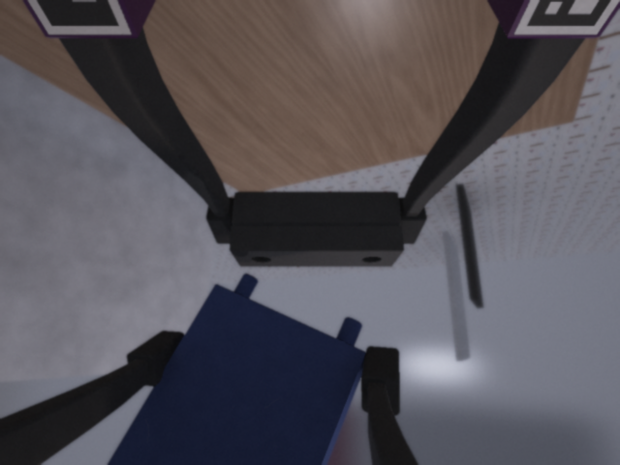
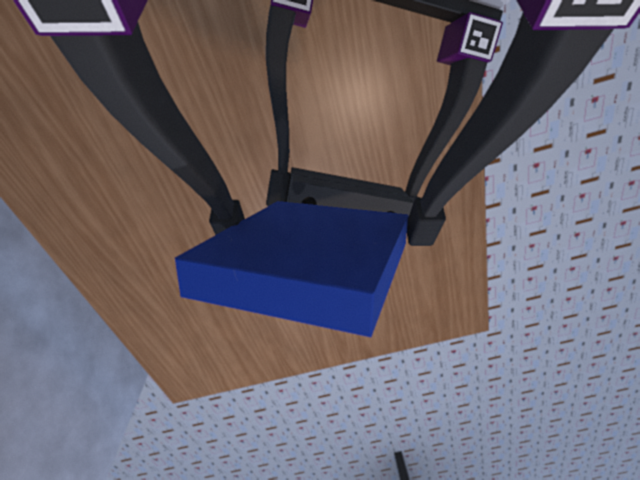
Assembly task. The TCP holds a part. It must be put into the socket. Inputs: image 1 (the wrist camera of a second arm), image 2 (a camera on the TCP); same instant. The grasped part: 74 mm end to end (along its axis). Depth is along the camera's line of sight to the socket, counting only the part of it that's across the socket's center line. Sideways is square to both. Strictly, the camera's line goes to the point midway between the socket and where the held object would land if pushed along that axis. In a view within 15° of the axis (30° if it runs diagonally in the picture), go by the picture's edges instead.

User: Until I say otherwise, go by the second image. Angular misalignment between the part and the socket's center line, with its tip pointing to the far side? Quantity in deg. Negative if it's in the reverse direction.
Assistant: 16
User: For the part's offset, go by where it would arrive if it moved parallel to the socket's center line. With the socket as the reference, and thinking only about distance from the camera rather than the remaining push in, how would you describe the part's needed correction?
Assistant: Further from the camera
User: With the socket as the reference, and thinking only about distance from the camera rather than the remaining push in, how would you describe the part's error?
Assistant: Closer to the camera than the target
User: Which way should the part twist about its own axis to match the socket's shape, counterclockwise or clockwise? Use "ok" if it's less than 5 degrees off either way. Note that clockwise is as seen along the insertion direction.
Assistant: Clockwise
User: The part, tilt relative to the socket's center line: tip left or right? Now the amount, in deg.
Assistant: 20 degrees right
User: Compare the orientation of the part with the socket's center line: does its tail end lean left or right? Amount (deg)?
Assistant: 20 degrees left
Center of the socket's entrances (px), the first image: [316, 259]
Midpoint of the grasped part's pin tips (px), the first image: [299, 297]
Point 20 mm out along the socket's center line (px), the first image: [316, 315]
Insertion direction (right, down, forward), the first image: [0.00, -0.93, 0.38]
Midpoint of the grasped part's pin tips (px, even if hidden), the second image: [344, 216]
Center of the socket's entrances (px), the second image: [350, 210]
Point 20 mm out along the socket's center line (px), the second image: [358, 228]
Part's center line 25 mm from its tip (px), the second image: [326, 234]
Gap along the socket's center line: 14.3 mm
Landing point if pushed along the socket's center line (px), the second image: [339, 204]
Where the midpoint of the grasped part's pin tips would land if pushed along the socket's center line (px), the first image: [300, 257]
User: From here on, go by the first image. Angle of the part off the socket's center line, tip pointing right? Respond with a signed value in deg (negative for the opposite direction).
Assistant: 26
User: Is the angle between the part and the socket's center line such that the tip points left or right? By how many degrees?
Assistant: 26 degrees right
